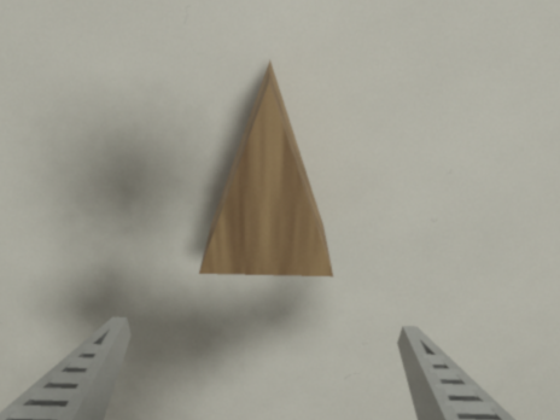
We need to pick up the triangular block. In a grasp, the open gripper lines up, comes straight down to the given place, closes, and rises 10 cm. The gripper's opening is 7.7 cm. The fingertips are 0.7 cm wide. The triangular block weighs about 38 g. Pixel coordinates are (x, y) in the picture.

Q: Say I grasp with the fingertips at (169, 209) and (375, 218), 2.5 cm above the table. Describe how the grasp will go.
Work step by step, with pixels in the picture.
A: Way in: clear.
The fingers overlap it by 1.0 cm from their tips.
Width at the pads: 3.9 cm
Once gripped, the pads press on it about 20° from head-on.
Weight: about 38 g
Center of mass: (267, 198), 0.2 cm horizontally from the middle of where it's gripped
The pads can hold that.
Answer: It's held firmly, and lifts cleanly.
